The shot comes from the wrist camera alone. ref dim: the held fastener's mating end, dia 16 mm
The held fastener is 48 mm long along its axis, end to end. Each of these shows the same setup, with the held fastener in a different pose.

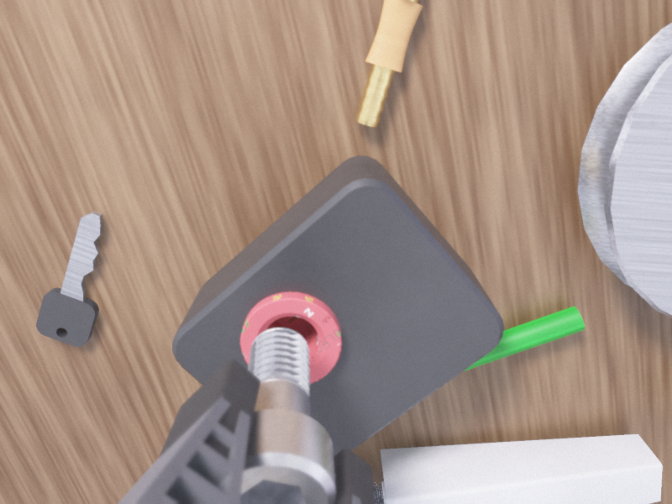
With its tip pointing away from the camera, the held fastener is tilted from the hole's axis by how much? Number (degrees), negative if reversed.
-8

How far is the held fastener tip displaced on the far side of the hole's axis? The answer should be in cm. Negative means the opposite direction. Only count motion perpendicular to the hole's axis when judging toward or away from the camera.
-0.39

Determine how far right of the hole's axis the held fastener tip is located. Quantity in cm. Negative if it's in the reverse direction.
-0.28
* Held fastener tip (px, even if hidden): [279, 349]

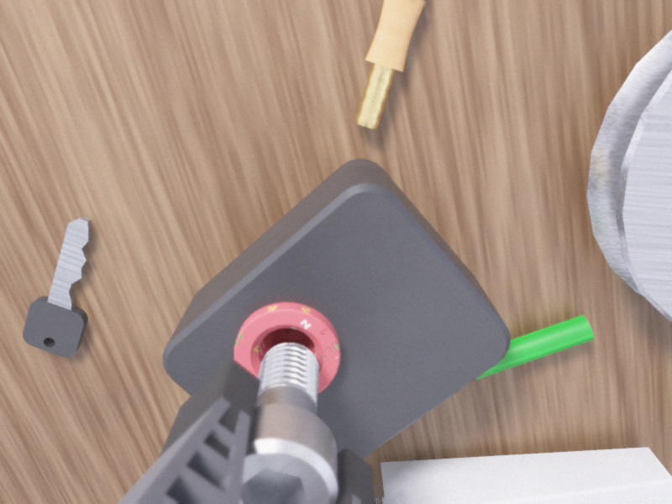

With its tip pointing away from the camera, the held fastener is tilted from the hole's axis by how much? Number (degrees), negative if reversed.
0

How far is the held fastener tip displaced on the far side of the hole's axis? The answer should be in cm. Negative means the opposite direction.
0.15

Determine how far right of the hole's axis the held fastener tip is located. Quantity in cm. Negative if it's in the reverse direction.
0.12
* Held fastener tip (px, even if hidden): [290, 366]

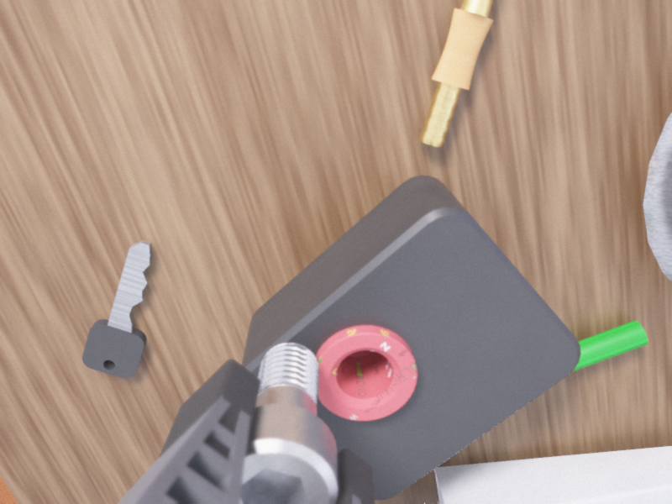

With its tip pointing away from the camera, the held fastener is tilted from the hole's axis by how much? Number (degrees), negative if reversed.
2

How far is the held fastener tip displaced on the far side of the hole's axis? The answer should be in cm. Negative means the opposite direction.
-0.58

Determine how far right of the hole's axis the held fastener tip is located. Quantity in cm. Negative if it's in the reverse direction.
-2.05
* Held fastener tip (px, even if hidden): [290, 366]

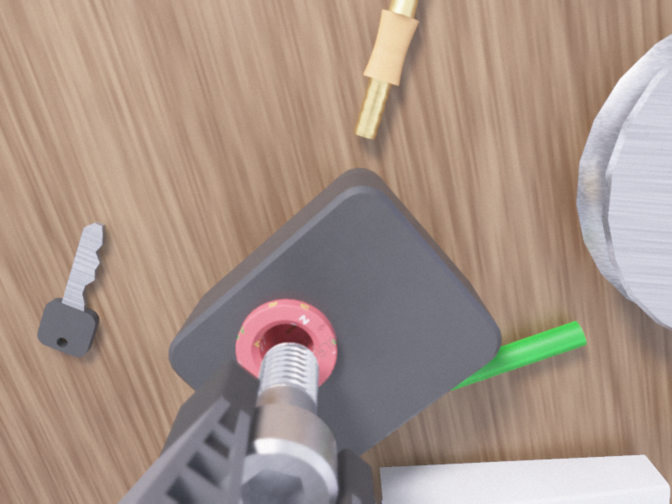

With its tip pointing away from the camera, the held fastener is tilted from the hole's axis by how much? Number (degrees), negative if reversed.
-3

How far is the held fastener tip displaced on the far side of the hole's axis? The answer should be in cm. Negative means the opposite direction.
-0.06

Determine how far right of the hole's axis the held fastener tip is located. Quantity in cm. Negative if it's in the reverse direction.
0.19
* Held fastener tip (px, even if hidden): [290, 366]

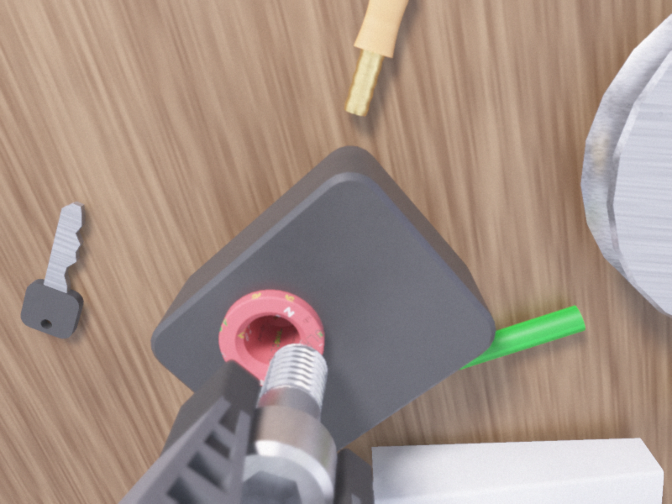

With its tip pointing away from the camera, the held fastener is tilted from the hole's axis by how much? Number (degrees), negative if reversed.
1

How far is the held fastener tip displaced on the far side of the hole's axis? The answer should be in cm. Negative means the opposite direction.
0.26

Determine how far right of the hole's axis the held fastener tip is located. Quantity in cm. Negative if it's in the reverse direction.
0.88
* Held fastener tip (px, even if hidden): [298, 367]

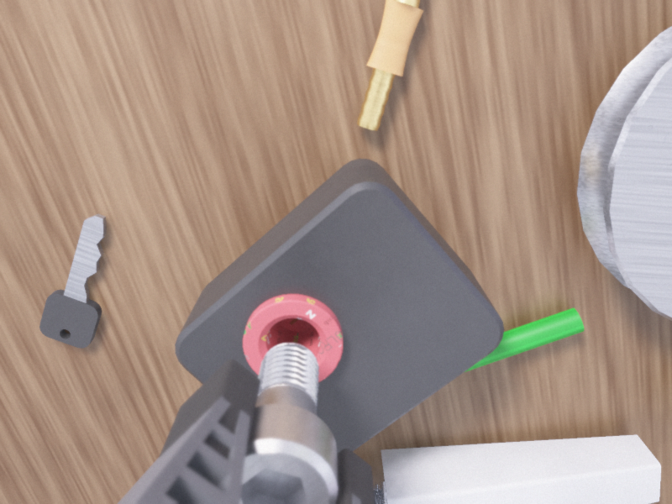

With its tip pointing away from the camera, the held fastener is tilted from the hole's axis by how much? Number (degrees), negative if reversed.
0

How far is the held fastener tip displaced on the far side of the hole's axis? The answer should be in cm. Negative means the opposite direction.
0.00

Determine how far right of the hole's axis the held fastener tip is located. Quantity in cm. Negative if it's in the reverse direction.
0.00
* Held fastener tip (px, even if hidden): [290, 366]

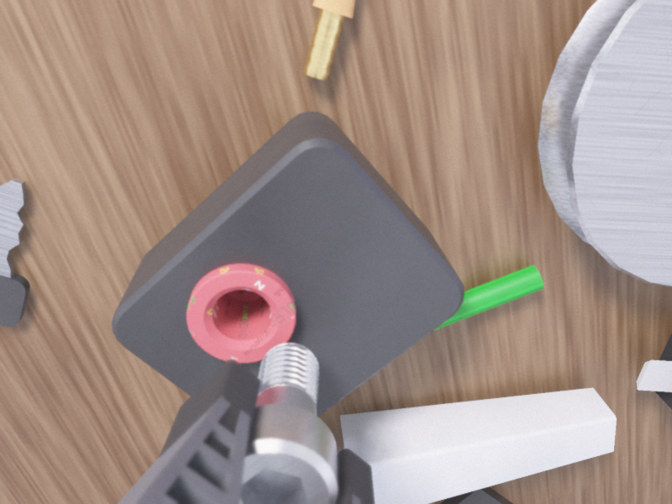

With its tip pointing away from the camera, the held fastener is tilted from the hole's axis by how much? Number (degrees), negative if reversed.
5

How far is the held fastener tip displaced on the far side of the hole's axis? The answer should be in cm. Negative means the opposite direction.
1.13

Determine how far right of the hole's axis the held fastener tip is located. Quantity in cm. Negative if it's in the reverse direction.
1.35
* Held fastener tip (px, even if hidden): [290, 366]

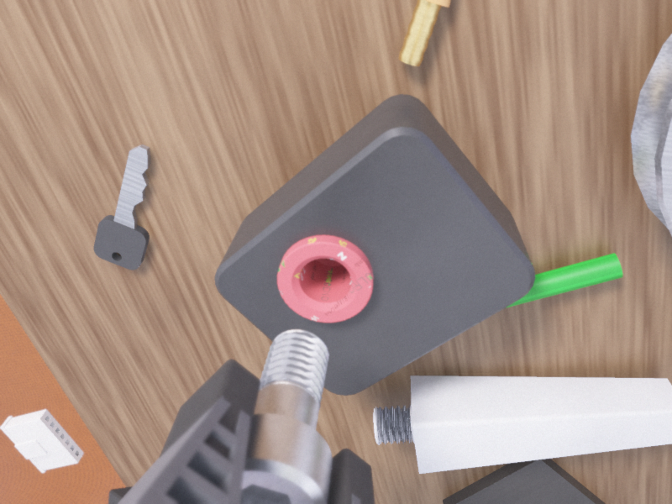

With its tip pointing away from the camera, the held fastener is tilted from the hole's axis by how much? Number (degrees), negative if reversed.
0

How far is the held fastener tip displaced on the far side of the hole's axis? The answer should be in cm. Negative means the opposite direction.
0.51

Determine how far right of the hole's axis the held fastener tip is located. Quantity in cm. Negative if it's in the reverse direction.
-0.29
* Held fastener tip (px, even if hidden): [299, 351]
